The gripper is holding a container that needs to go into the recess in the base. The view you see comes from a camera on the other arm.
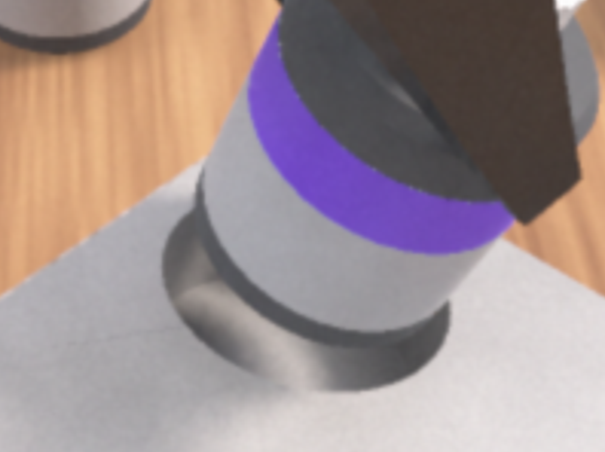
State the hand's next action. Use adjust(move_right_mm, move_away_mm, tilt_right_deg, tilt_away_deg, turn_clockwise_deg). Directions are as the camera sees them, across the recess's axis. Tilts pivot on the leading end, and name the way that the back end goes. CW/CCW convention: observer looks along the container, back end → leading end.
adjust(0.3, -1.6, -11, 8, 0)
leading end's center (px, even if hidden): (318, 238)
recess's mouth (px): (307, 281)
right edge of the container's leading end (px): (427, 288)
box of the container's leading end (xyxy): [203, 143, 429, 343]
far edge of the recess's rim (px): (334, 195)
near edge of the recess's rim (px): (276, 383)
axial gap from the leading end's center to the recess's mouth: 7.0 mm
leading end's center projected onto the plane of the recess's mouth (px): (307, 274)
